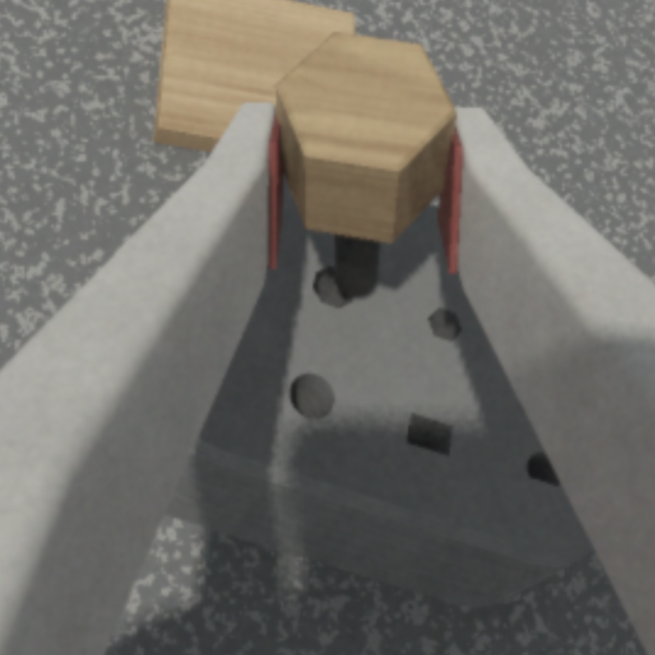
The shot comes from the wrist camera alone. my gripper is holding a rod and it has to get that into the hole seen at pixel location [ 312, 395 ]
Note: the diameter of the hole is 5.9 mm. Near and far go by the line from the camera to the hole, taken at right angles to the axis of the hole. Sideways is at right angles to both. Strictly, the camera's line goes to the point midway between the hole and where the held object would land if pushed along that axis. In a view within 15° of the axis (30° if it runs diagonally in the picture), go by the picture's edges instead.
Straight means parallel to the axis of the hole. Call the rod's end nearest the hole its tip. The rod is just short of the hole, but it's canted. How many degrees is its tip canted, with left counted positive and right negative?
-15.5°
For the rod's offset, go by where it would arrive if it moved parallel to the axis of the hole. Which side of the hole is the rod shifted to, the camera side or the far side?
The far side, 16.2 mm.
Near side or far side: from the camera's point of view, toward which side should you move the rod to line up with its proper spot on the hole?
Near side
